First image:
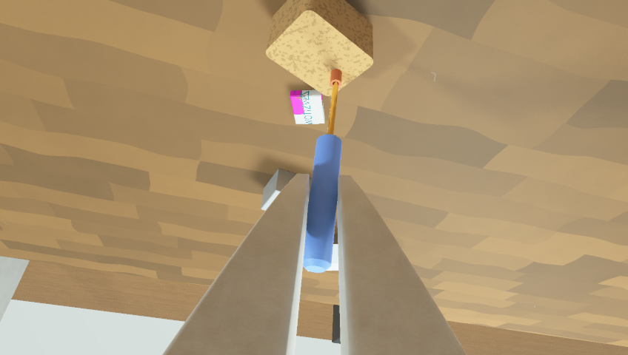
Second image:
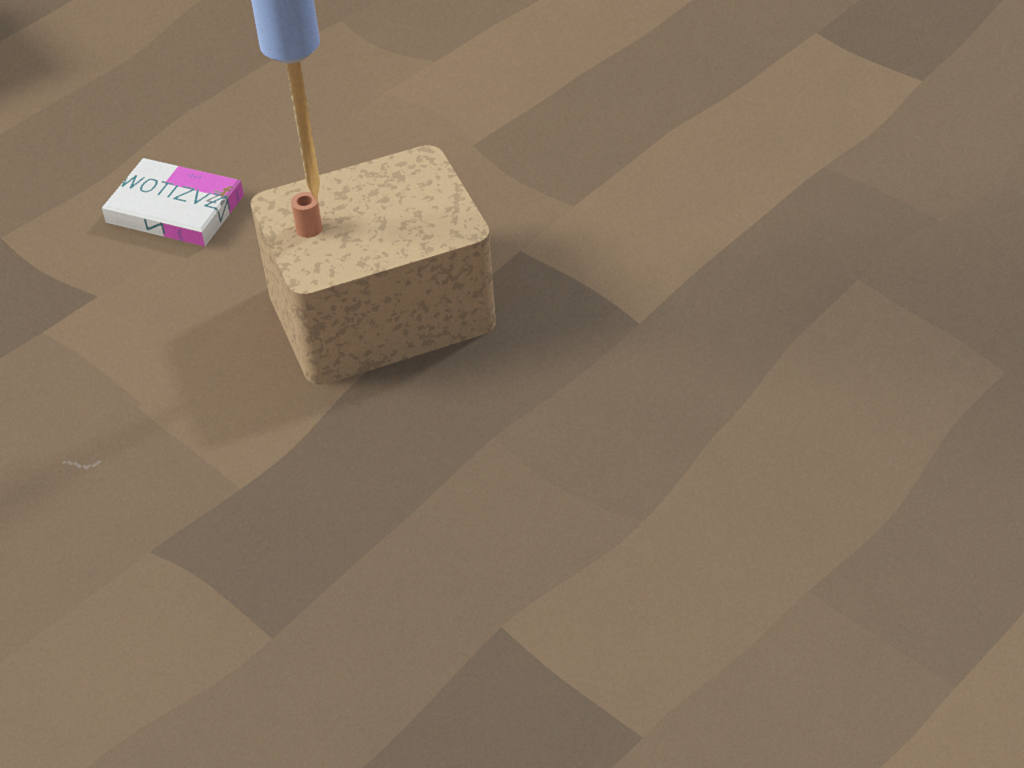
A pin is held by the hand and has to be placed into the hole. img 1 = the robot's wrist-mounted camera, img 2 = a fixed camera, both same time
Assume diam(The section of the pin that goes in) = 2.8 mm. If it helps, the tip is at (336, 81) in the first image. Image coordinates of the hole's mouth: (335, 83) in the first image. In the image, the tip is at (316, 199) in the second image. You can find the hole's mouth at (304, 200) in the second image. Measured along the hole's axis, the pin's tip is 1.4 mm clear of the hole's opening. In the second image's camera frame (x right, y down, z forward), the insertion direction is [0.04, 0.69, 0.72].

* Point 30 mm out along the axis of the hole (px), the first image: (333, 129)
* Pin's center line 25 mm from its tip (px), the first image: (331, 120)
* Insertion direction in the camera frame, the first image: [0.07, -0.84, 0.54]
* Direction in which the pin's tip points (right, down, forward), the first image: [0.11, -0.85, 0.51]
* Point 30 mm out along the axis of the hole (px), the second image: (284, 84)
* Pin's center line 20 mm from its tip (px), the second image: (302, 120)
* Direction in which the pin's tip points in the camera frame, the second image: [0.05, 0.72, 0.69]
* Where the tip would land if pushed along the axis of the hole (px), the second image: (317, 205)
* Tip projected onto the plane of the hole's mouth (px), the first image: (336, 79)

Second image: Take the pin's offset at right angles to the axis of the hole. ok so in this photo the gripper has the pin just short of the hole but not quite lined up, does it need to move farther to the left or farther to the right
farther to the left

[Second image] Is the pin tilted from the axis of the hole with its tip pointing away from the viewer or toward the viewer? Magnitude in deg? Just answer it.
Toward, 3°

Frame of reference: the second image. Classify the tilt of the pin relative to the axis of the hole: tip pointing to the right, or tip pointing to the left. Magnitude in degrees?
0°

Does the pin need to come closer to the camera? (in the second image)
No.

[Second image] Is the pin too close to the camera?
Yes.

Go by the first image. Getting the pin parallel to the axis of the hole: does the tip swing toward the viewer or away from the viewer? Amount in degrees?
Away, 2°

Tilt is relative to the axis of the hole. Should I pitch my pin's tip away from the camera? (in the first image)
Yes.
